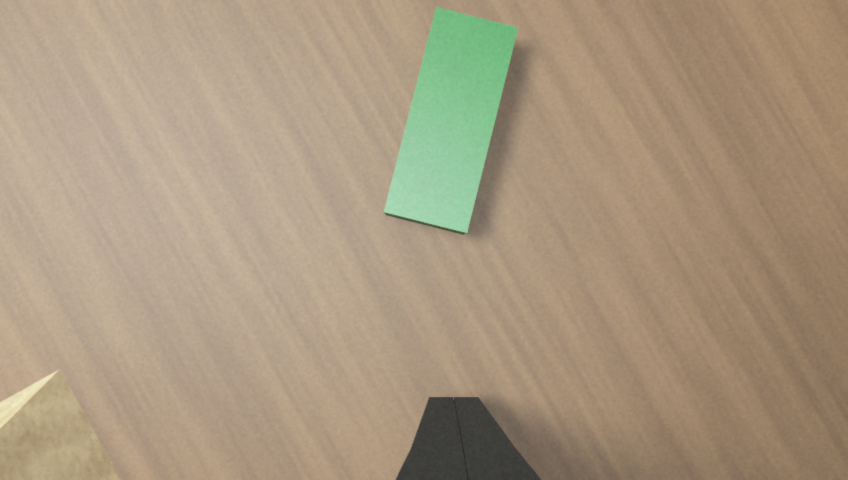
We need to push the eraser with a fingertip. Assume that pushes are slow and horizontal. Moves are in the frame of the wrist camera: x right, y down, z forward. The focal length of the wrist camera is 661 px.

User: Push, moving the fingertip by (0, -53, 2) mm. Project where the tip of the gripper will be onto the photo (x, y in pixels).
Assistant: (451, 210)

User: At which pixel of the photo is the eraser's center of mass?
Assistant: (450, 124)

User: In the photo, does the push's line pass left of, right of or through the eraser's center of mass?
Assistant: Through it

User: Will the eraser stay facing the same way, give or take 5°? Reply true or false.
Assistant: true
